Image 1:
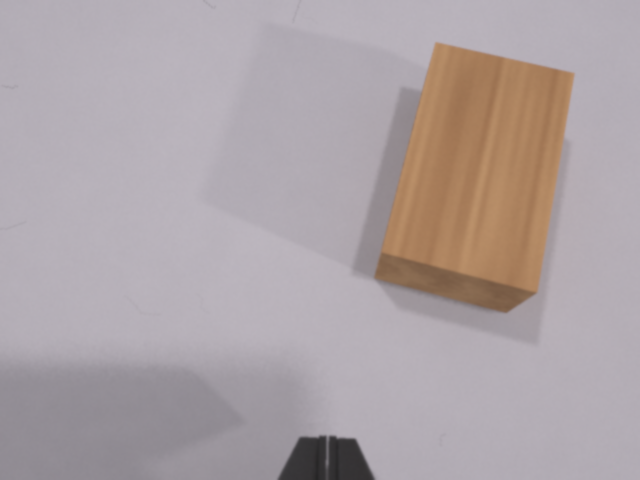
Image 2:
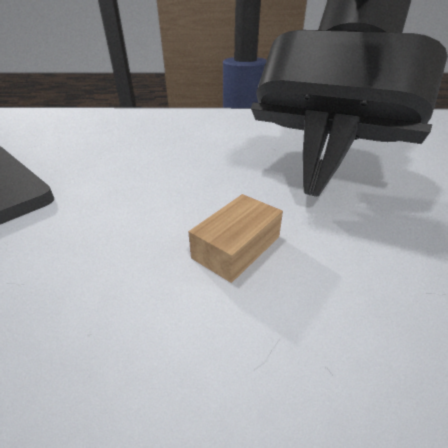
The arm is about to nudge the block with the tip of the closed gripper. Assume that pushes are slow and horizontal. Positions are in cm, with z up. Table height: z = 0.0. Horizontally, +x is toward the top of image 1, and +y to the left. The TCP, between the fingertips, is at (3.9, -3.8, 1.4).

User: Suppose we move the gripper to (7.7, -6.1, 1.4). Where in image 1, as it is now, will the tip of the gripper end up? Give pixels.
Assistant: (439, 250)

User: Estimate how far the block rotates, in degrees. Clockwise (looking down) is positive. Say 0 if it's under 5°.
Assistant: 0

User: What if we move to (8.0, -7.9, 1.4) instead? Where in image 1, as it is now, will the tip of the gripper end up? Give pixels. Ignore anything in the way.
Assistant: (529, 237)
